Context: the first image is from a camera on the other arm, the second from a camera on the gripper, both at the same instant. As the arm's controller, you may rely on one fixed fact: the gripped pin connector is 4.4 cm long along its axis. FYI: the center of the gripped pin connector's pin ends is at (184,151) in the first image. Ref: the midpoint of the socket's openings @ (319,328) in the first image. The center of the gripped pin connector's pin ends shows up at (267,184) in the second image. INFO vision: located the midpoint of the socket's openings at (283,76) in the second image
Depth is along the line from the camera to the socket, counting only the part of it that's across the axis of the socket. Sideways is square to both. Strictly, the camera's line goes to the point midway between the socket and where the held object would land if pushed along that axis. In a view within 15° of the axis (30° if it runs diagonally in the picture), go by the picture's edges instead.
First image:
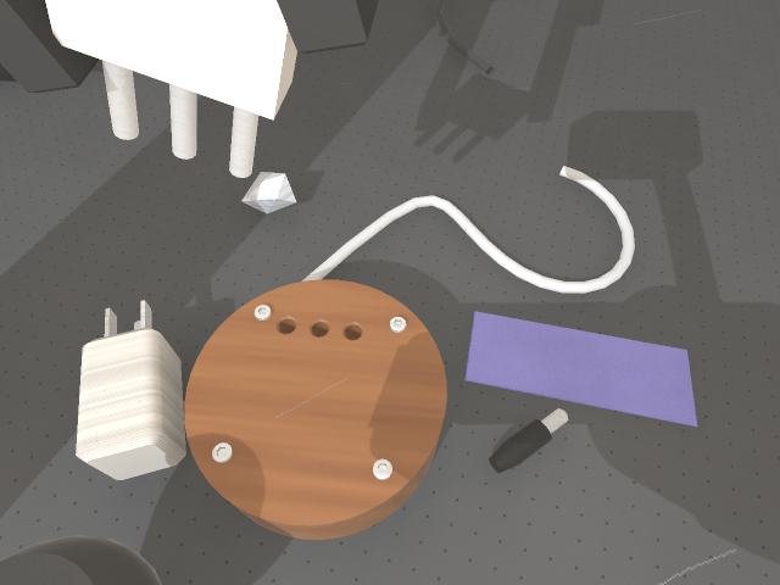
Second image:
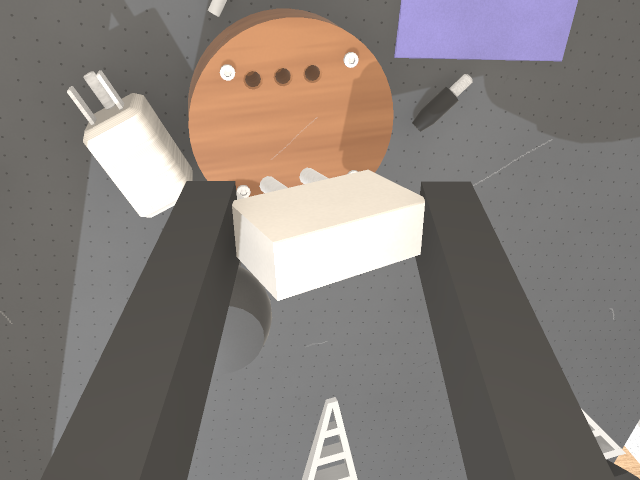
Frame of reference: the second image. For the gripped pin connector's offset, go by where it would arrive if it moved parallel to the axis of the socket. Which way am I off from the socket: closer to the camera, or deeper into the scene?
Deeper into the scene.

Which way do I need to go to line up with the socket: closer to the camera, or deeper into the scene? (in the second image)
Closer to the camera.

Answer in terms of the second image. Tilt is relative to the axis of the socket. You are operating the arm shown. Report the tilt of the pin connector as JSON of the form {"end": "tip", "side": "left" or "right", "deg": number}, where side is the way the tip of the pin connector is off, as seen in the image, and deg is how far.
{"end": "tip", "side": "left", "deg": 17}

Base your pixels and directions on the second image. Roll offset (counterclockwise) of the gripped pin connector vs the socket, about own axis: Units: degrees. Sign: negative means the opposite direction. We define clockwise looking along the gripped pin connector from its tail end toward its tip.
-2

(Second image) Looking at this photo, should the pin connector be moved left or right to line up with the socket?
It should be moved right.

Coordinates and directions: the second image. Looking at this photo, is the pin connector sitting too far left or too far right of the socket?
It's sitting too far left.
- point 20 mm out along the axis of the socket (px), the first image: (313,296)
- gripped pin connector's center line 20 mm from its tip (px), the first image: (182,66)
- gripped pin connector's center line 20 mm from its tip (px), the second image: (302,209)
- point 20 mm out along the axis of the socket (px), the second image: (291,89)
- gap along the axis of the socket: 83.8 mm
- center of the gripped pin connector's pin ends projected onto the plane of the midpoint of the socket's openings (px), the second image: (239,100)
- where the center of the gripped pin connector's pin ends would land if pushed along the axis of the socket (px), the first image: (264,341)
